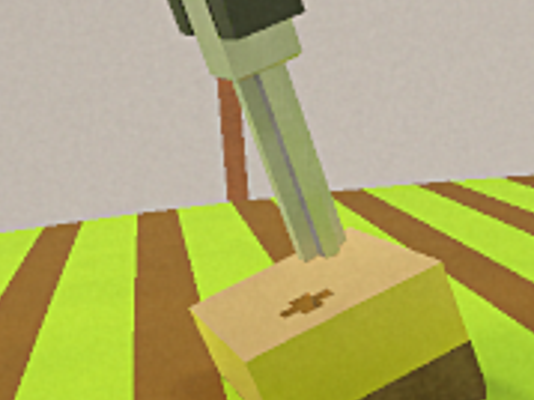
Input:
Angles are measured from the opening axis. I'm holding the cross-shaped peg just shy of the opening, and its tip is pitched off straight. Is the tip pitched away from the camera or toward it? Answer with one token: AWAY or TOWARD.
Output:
AWAY
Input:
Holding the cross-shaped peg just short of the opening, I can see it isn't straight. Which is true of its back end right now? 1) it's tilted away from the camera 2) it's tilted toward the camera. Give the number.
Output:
2
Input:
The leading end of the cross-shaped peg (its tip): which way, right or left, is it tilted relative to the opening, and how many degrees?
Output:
Left, 2°
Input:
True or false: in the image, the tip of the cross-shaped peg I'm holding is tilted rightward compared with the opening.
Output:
False
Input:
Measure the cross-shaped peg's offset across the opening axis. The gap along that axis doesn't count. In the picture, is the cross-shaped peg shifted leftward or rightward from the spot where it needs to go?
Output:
It's shifted rightward.
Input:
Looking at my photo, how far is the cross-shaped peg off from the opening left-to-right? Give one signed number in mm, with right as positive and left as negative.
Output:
+8 mm
